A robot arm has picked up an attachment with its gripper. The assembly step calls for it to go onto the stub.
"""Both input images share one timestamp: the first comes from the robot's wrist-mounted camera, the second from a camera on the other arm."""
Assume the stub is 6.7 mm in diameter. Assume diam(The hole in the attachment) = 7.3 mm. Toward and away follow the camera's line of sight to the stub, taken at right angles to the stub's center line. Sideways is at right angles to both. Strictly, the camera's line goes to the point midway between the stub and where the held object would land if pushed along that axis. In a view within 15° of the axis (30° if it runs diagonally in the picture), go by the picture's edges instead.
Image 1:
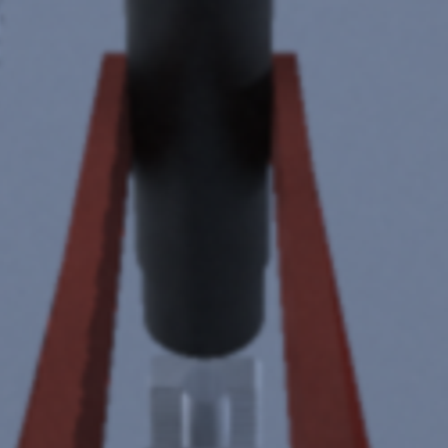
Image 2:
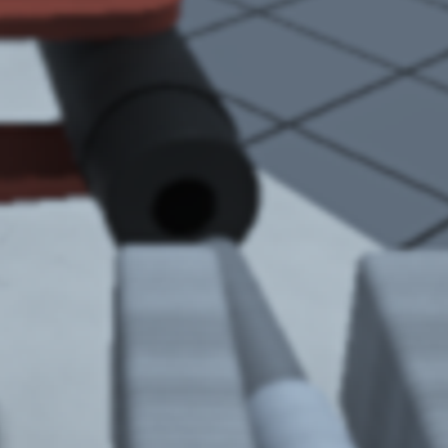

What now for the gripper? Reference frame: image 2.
It's lined up and straight, so push it straight on.
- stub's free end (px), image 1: (204, 384)
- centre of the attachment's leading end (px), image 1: (203, 315)
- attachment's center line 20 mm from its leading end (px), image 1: (201, 199)
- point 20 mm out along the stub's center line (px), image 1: (203, 275)
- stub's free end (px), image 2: (212, 270)
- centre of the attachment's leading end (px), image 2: (184, 207)
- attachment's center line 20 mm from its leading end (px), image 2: (146, 126)
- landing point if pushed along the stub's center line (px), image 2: (214, 270)
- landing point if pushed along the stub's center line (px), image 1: (204, 383)
